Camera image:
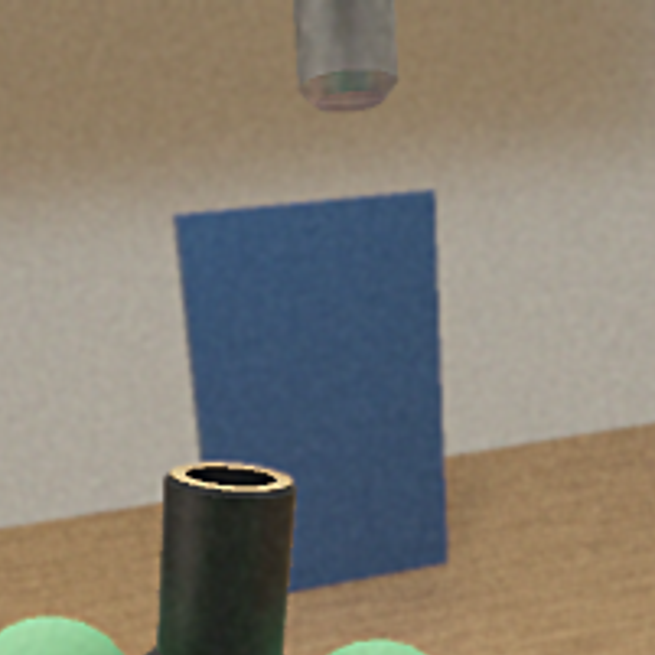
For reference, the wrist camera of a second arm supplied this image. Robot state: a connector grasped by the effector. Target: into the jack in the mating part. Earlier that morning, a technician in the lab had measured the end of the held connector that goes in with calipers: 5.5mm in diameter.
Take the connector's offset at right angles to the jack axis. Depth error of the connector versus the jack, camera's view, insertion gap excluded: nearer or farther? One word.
nearer
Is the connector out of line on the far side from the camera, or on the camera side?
On the camera side, 6.1 mm.
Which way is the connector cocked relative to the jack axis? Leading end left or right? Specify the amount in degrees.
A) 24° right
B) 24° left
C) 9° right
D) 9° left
C
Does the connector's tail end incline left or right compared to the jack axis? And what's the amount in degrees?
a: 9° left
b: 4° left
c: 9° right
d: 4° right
a
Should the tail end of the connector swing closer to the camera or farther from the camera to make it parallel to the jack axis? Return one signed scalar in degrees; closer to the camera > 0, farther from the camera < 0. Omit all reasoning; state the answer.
13
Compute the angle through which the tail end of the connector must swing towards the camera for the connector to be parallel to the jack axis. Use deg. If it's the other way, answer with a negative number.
13
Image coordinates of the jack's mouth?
[231, 477]
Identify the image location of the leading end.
[349, 102]
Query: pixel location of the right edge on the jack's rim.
[276, 480]
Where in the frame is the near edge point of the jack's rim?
[229, 486]
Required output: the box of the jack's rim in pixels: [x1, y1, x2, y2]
[185, 467, 276, 487]
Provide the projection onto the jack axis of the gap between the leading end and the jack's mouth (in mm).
22.2
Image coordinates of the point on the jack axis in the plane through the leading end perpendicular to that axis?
[255, 99]
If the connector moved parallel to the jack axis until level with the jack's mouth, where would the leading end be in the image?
[312, 504]
